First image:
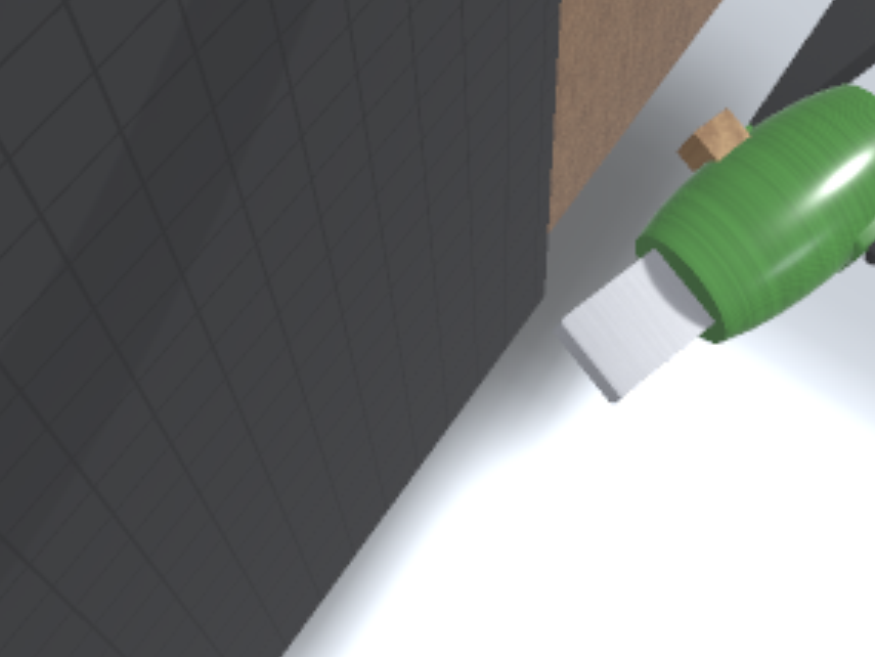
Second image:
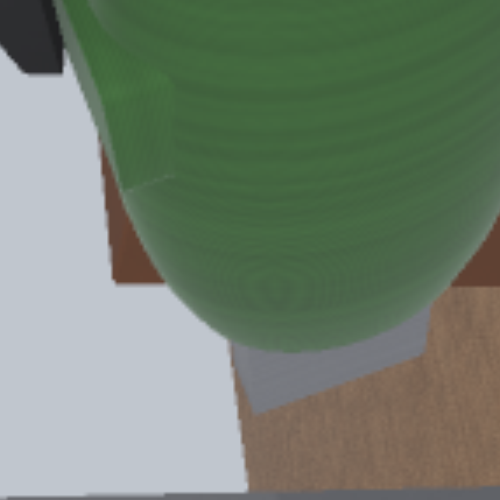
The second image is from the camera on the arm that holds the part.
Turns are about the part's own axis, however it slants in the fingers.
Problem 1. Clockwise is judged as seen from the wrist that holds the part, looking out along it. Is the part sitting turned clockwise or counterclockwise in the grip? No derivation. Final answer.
counterclockwise

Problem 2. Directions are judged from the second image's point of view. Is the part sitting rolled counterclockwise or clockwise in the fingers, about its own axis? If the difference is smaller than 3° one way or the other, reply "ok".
counterclockwise

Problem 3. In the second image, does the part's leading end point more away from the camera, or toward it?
away

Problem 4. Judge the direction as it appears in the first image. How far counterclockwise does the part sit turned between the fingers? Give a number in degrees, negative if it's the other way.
-20.9

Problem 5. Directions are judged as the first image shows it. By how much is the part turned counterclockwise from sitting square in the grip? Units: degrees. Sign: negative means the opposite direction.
-20.9
